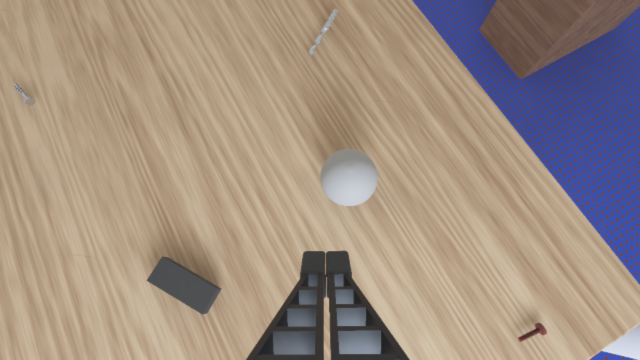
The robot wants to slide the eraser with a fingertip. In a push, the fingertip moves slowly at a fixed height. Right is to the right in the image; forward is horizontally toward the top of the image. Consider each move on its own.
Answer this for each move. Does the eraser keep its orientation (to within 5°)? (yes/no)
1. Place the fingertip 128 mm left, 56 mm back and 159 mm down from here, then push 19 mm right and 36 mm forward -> no
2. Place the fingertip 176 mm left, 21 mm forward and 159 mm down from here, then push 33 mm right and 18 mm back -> yes
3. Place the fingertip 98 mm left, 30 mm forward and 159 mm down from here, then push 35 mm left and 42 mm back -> no
